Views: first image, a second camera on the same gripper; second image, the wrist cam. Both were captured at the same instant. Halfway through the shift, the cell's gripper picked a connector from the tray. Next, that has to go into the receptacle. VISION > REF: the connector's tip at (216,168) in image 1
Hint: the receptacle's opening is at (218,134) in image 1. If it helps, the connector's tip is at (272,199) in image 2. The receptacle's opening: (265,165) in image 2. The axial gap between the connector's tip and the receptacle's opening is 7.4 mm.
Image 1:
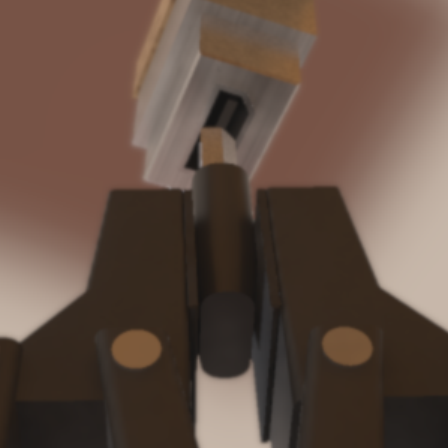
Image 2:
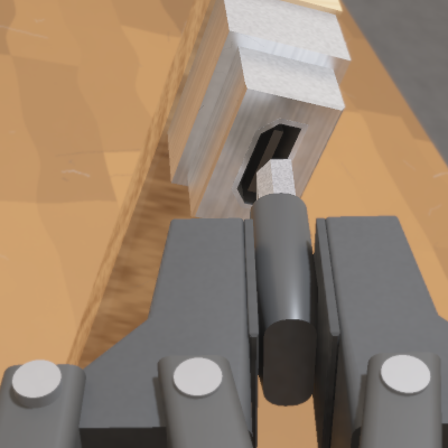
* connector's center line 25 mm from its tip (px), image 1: (224,309)
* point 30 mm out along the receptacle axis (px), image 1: (213,292)
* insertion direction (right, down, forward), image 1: [0.07, -0.61, 0.79]
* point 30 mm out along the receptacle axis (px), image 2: (295,321)
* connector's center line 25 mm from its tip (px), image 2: (286,337)
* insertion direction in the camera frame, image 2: [-0.08, -0.61, 0.79]
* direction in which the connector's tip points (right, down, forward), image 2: [-0.02, -0.61, 0.79]
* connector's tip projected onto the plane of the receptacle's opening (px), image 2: (266,165)
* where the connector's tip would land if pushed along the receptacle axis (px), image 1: (218,134)

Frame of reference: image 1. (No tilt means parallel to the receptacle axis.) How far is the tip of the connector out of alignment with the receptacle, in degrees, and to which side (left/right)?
3 degrees, left

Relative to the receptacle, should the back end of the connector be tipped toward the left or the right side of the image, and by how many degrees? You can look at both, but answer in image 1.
Toward the left side, 3 degrees

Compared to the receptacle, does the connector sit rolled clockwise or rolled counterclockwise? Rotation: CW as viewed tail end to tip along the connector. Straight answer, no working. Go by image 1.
counterclockwise

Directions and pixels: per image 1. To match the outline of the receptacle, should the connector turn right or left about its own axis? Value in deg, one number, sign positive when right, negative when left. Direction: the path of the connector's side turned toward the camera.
19
